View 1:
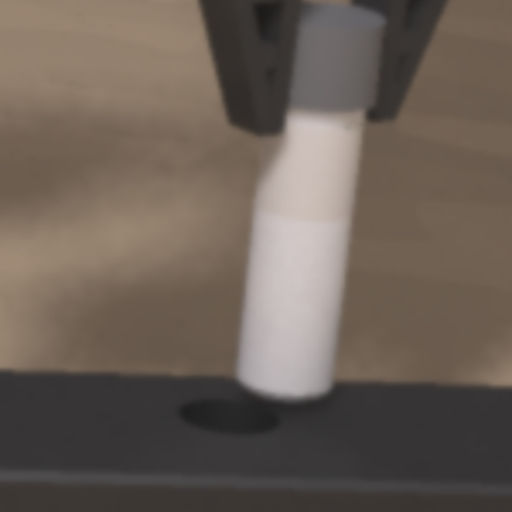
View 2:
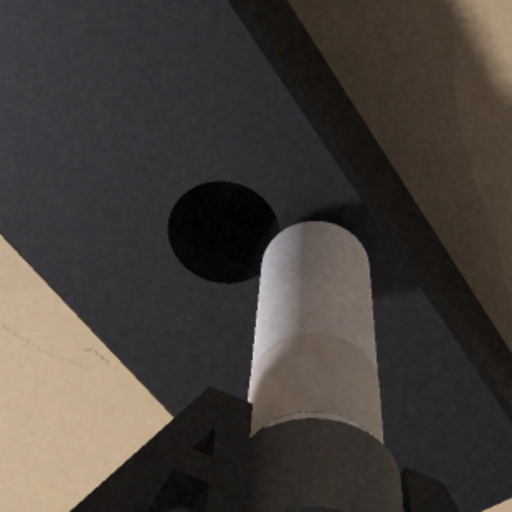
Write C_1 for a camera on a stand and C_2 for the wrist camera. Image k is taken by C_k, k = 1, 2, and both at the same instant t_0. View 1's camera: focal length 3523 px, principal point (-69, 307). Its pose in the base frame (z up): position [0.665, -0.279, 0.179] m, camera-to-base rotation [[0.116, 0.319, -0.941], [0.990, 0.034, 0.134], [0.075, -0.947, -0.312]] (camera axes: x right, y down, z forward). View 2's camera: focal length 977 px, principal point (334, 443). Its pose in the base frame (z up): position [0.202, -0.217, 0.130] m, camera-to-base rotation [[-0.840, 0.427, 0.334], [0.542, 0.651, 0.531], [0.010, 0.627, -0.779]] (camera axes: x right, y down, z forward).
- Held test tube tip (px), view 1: (283, 385)
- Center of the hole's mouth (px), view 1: (229, 416)
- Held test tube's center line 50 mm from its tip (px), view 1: (324, 19)
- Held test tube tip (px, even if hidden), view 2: (315, 266)
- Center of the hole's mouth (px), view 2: (224, 234)
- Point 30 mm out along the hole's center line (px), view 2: (199, 380)
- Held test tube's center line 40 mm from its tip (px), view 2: (313, 489)
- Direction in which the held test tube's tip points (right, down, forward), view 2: [-0.01, -0.63, 0.78]
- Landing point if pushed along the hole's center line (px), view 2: (315, 258)
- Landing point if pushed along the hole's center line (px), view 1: (282, 399)

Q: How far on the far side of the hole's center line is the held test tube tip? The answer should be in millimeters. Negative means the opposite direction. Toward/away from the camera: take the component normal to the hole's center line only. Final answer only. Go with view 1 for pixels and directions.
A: +9

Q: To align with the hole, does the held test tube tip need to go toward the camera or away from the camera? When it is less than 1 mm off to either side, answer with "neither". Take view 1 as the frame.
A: Toward

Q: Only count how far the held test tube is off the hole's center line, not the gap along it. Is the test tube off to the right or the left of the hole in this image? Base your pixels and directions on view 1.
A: The right

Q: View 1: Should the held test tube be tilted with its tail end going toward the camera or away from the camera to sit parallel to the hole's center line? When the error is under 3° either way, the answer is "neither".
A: neither

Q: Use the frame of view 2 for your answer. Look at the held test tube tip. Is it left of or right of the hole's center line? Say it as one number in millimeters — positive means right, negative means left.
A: +11

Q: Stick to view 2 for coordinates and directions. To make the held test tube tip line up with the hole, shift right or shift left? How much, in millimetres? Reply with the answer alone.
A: Left, 11 mm
